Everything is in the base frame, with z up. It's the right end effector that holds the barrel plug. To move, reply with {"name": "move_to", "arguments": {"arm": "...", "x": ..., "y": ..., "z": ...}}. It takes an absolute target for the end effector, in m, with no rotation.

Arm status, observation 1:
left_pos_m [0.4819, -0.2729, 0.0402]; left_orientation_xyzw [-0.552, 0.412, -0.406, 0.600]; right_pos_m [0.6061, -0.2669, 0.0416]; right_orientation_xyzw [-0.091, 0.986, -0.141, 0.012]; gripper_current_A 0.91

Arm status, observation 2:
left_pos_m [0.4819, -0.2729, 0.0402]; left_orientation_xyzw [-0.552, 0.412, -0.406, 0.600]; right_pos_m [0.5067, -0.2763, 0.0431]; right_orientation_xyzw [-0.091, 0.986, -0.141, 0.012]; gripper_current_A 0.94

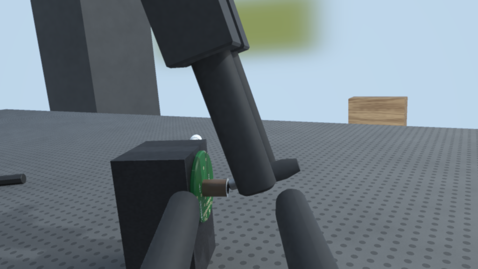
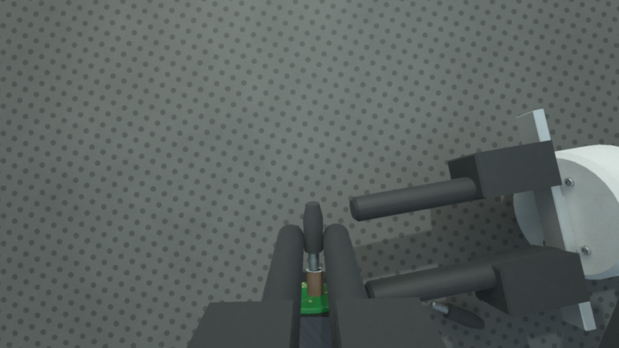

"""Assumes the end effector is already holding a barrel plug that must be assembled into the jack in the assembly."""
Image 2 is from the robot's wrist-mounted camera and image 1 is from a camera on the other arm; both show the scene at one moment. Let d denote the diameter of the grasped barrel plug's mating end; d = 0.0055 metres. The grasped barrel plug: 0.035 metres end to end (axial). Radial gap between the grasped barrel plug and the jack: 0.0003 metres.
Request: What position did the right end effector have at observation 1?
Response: [0.6061, -0.2669, 0.0416]
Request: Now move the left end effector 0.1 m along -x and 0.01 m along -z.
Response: {"name": "move_to", "arguments": {"arm": "left", "x": 0.3819, "y": -0.2729, "z": 0.0302}}
